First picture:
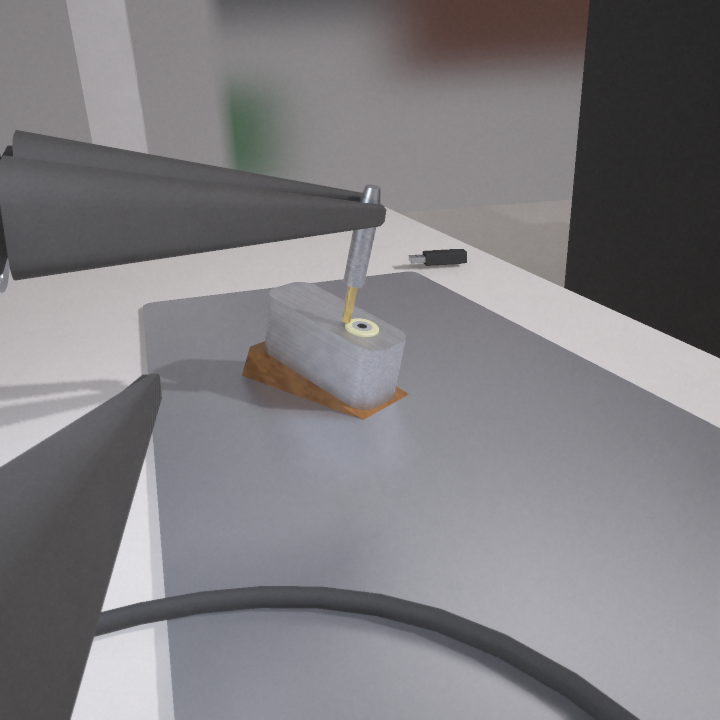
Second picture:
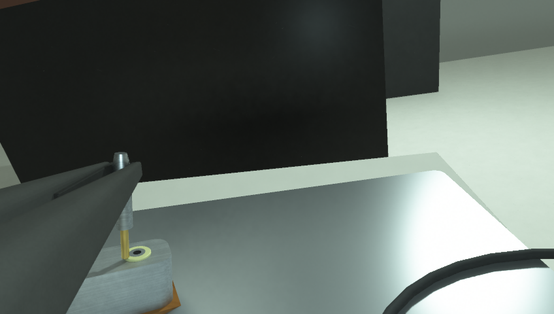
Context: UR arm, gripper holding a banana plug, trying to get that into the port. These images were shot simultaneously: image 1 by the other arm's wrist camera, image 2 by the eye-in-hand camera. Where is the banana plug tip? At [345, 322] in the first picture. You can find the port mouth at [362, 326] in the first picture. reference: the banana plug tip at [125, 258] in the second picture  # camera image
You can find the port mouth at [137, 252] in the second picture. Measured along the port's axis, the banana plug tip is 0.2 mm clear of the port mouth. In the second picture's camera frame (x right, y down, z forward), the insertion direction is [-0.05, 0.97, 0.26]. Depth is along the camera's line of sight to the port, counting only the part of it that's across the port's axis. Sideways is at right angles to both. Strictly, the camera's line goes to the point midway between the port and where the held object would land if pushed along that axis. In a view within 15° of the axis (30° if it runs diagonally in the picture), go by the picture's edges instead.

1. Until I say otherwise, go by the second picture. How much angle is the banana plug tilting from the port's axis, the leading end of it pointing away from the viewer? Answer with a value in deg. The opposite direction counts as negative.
-2.1
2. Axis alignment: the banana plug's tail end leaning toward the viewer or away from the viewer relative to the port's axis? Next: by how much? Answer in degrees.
Away, 2.1 deg
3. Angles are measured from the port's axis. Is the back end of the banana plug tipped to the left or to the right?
right
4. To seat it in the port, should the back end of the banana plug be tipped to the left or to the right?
left
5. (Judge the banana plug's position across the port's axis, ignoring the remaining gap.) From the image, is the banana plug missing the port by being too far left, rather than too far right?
Yes
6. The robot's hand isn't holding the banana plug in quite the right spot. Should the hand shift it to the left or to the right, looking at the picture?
It should shift it to the right.
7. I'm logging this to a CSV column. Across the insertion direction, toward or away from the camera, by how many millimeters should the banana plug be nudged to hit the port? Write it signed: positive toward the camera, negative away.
-3.9
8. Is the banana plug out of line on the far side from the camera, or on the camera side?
On the camera side, 3.9 mm.
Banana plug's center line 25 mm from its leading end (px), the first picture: [356, 267]
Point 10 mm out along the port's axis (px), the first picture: [365, 304]
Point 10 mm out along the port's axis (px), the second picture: [136, 236]
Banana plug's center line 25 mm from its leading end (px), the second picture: [123, 214]
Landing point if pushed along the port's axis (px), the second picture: [125, 258]
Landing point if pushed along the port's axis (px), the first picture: [345, 322]
